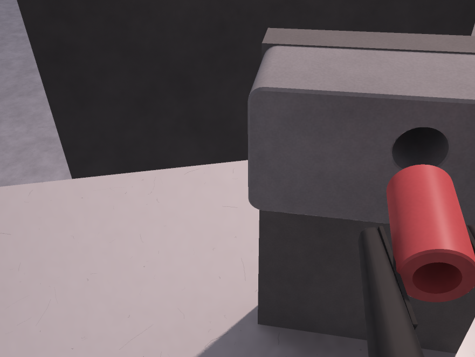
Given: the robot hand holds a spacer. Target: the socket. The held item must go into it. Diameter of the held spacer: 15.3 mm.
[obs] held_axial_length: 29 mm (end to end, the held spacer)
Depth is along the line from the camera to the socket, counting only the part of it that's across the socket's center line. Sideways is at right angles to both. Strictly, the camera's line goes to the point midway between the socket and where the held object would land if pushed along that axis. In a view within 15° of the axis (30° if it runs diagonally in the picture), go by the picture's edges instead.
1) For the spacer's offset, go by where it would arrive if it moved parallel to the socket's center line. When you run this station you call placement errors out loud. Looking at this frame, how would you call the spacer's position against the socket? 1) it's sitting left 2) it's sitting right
1
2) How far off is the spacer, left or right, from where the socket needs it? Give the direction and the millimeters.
2.3 mm left
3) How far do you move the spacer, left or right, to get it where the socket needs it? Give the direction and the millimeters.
2.3 mm right
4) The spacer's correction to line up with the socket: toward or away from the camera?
Away
